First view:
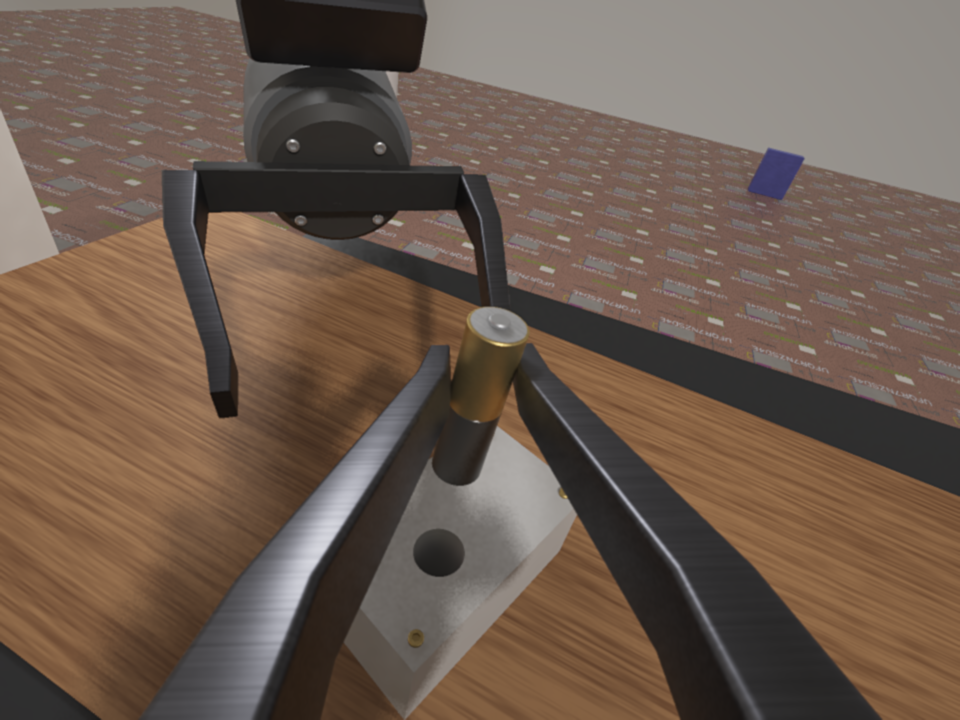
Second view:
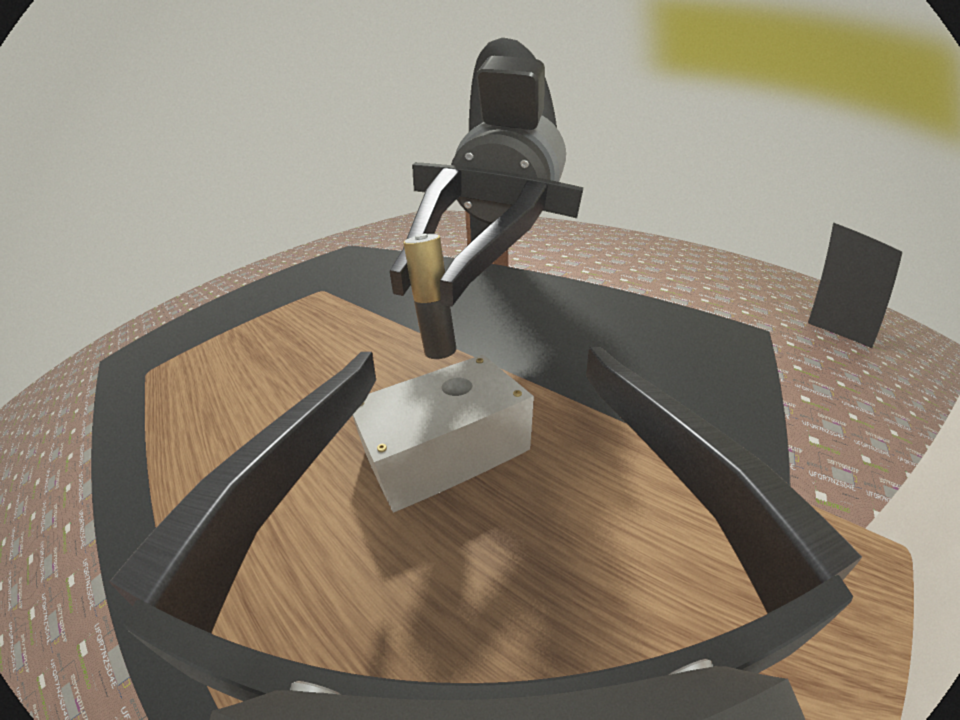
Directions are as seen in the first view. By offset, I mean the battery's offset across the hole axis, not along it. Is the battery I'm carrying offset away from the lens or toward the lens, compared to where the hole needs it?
It's offset away from the lens.
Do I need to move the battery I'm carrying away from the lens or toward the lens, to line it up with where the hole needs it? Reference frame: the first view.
I need to move it toward the lens.
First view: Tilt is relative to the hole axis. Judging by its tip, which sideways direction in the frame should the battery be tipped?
Right
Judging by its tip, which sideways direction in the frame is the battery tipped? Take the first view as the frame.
Left
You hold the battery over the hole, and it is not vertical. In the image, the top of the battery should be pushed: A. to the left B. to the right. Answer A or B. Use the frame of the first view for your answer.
A
